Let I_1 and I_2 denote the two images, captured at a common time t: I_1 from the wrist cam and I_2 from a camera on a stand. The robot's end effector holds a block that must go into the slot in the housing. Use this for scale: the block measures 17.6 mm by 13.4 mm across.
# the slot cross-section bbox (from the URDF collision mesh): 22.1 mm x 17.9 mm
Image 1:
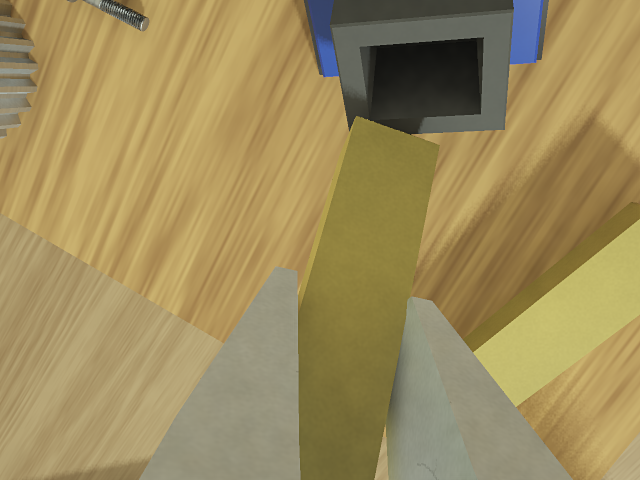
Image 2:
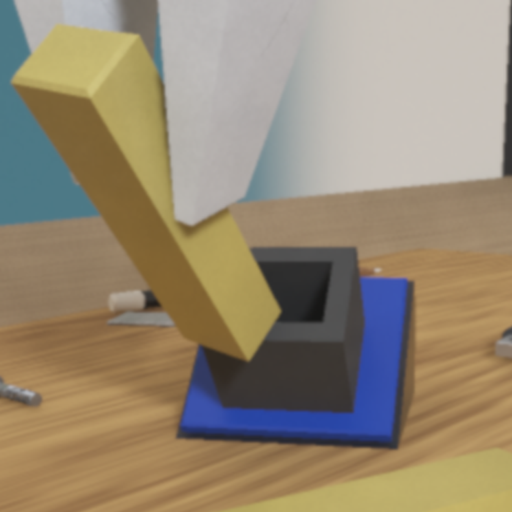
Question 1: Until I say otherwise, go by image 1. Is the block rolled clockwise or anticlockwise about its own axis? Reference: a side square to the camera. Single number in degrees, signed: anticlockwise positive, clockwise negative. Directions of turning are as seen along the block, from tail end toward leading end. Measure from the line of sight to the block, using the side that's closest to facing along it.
-9.1
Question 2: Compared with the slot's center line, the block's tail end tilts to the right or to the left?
left
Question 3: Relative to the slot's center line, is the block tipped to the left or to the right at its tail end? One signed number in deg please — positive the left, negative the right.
8.1
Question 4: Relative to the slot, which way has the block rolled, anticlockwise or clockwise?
clockwise
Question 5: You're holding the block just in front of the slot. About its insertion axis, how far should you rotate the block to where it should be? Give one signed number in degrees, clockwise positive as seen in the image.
-23.7°
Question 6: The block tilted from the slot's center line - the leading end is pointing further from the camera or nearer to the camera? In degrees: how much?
nearer, 5.3°
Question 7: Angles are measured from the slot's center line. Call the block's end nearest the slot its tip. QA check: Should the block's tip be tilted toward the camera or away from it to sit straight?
The tip should be tilted 5.3° away from the camera.
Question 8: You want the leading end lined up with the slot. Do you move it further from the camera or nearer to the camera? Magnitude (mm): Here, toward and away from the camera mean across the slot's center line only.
nearer, 14.1 mm
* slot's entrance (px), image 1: (422, 81)
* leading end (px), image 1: (388, 147)
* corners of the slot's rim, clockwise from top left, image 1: (359, 46), (483, 37), (481, 114), (370, 120)
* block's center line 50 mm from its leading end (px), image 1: (332, 374)
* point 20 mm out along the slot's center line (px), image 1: (420, 156)
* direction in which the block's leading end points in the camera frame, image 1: [0.24, -0.83, 0.50]
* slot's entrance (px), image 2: (278, 291)
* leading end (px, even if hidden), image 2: (233, 327)
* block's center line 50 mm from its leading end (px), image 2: (135, 163)
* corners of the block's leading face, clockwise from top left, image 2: (218, 297), (276, 315), (248, 359), (190, 338)
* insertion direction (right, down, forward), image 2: [0.19, 0.56, 0.81]
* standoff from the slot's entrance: 3.5 mm
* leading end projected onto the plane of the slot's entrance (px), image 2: (236, 337)
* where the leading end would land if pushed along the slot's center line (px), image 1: (389, 135)
